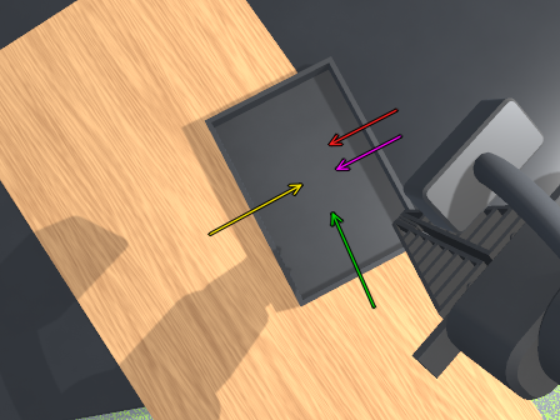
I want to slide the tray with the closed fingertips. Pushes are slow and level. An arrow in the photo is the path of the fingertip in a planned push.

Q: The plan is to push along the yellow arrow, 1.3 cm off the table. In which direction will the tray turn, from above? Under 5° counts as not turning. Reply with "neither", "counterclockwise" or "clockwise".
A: neither

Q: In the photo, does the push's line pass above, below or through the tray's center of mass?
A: Through it

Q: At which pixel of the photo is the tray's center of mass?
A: (316, 181)

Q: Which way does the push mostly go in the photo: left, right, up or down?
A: right
